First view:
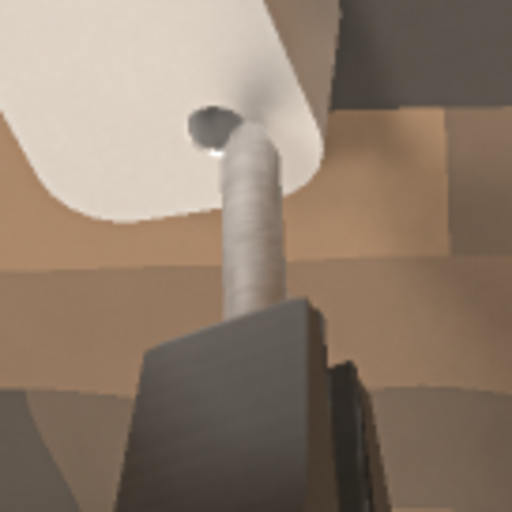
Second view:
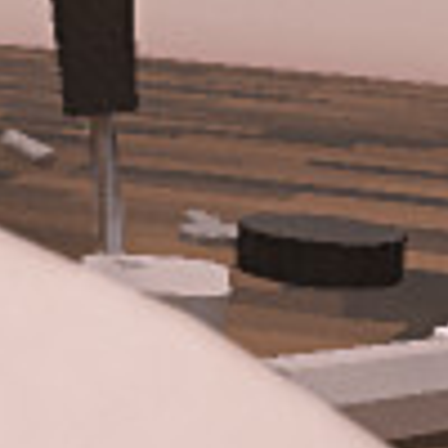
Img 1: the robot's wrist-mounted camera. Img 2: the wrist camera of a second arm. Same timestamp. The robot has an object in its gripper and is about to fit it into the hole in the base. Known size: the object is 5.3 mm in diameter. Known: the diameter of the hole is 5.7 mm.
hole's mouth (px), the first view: (217, 131)
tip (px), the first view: (249, 136)
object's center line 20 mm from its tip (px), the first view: (255, 294)
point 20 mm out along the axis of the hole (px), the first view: (186, 294)
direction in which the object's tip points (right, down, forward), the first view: [0.02, -0.60, 0.80]
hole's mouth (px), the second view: (130, 263)
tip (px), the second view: (112, 253)
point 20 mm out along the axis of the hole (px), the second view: (137, 162)
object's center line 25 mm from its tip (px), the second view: (101, 126)
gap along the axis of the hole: 1.8 mm
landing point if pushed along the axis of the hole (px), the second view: (112, 262)
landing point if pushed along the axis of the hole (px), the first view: (251, 122)

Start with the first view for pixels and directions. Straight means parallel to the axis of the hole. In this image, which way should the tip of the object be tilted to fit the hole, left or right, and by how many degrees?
Right, 8 degrees

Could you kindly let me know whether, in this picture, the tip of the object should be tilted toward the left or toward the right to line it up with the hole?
The tip should be tilted toward the right.

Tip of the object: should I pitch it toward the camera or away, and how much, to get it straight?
Toward, 4°

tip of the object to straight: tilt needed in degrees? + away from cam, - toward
-4°
